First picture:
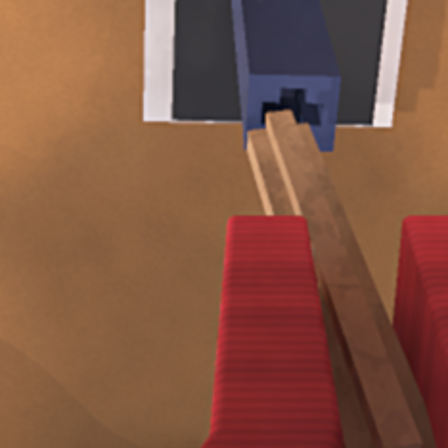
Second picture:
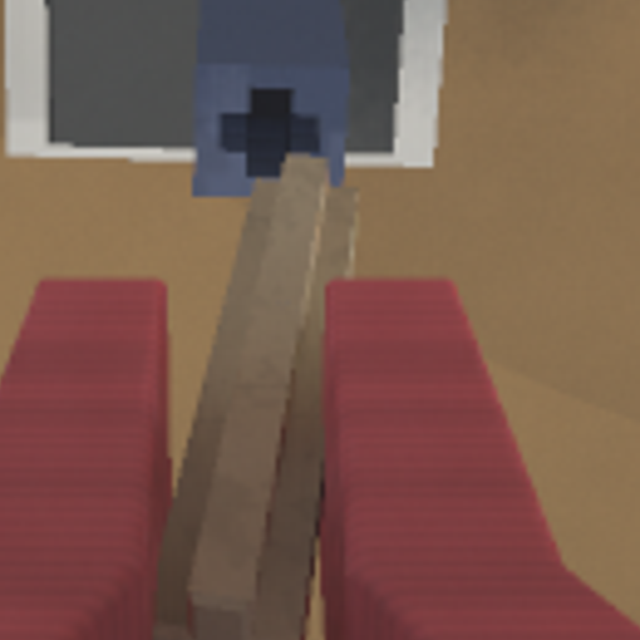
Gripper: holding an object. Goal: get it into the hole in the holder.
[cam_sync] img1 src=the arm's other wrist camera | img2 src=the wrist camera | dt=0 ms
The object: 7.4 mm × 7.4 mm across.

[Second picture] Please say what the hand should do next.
Swing the object's rear end 9° to the right, pivoting on its tip. Shift the object 0.2 cm to the left and 0.2 cm nearer to the camera. Then push it straight in.
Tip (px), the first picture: (276, 134)
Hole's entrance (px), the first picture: (291, 113)
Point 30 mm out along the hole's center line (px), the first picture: (336, 364)
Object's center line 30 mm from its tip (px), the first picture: (377, 418)
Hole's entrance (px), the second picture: (270, 133)
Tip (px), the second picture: (307, 198)
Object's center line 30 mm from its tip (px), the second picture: (235, 577)
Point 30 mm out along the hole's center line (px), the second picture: (280, 471)
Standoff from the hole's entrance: 0.5 cm
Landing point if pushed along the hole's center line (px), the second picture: (303, 152)
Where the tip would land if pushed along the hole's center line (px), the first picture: (272, 102)
